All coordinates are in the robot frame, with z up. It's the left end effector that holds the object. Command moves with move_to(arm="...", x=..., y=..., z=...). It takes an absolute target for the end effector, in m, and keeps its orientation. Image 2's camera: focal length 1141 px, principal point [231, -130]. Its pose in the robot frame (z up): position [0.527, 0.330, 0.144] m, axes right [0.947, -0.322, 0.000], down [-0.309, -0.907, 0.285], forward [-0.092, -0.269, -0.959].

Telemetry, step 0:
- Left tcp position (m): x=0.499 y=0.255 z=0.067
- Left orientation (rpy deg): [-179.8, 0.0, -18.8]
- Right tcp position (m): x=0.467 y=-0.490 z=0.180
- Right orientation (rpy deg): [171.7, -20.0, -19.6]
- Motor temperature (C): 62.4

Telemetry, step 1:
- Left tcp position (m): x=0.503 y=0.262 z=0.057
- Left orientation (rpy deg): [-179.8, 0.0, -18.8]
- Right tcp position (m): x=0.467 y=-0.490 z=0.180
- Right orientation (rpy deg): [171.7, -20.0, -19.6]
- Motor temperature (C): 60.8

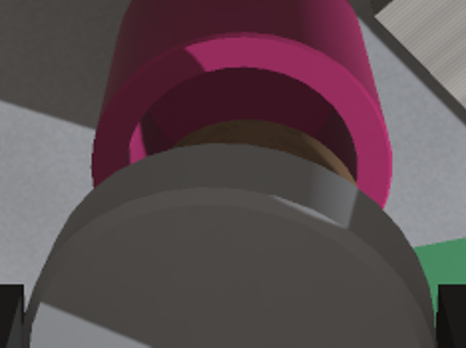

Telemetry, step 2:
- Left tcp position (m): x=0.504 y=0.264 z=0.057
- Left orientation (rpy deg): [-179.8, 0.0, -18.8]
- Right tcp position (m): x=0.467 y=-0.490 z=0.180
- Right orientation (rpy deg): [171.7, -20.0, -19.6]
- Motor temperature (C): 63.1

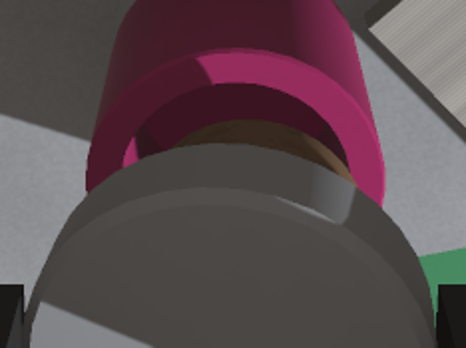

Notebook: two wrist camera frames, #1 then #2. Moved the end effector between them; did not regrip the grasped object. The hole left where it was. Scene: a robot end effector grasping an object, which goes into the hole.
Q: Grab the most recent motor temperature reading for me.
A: 63.1 C
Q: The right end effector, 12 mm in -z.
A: move_to(arm="right", x=0.467, y=-0.490, z=0.168)
